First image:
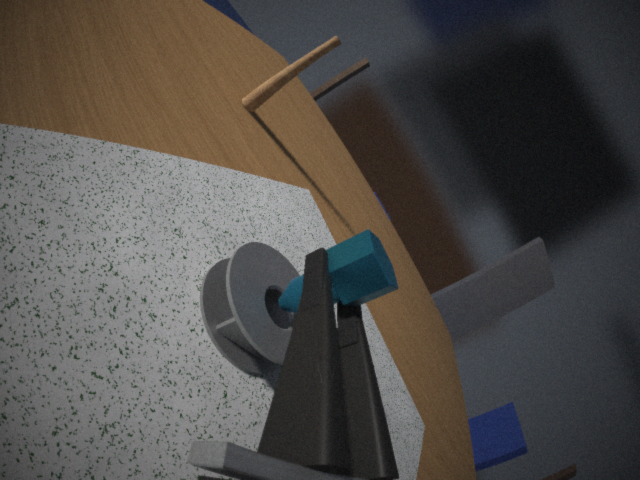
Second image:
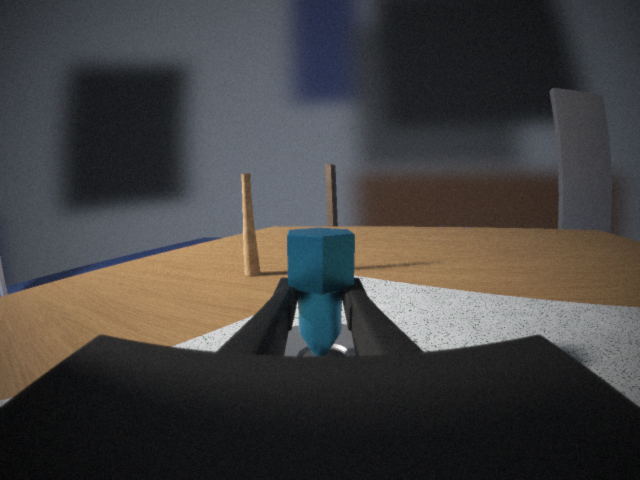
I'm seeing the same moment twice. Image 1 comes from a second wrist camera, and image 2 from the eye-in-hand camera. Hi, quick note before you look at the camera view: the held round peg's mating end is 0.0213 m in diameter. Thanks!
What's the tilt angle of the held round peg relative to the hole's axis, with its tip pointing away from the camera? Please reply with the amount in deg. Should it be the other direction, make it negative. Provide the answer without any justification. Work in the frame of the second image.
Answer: 0
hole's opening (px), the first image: (281,307)
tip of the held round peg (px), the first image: (282,304)
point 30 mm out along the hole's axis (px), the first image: (324,287)
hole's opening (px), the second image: (323,355)
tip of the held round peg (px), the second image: (320,352)
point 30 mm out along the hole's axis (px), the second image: (321,303)
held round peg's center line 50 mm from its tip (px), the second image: (320,258)
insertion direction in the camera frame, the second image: [0.04, 0.99, 0.15]
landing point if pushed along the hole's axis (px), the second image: (320,356)
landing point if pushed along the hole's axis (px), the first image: (279,305)
